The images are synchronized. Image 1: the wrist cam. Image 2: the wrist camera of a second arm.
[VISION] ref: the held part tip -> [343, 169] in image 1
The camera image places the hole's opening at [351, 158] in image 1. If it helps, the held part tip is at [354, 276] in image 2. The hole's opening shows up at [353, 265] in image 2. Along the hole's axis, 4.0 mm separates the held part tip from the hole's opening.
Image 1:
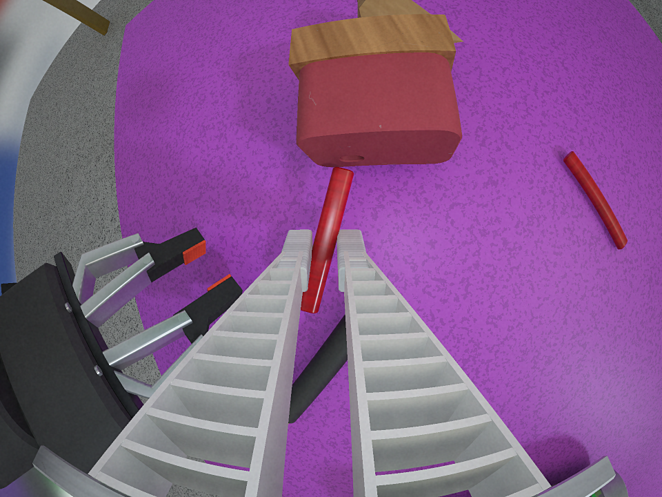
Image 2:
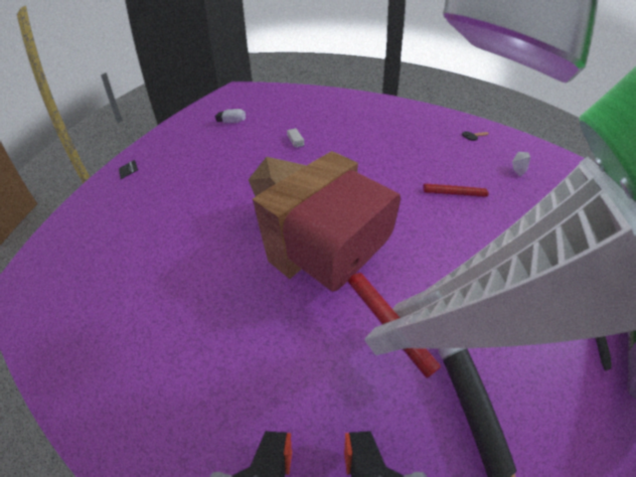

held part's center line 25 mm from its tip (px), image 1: [329, 225]
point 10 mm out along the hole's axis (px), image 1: [352, 181]
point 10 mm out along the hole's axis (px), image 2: [368, 276]
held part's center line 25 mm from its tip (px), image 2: [383, 312]
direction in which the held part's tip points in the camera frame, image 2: [-0.53, -0.64, 0.56]
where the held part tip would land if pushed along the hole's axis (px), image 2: [348, 272]
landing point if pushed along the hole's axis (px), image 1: [343, 160]
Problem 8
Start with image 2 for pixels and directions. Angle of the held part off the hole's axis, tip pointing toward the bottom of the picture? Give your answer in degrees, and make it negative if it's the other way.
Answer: -14
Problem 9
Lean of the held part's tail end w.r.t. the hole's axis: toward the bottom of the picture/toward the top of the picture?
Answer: down
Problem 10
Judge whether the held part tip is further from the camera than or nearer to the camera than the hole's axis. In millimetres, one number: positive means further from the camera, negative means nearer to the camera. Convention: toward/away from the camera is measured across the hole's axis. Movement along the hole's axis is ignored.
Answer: -0.1
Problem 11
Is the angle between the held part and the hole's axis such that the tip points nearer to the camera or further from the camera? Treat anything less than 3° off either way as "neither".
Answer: further
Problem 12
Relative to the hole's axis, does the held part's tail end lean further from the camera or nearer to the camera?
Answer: nearer
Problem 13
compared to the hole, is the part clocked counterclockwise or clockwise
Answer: clockwise
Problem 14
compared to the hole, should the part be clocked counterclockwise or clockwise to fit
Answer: counterclockwise
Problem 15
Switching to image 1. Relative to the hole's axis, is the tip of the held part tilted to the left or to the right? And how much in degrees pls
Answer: 15° right
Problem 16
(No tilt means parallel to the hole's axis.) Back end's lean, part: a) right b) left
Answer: b
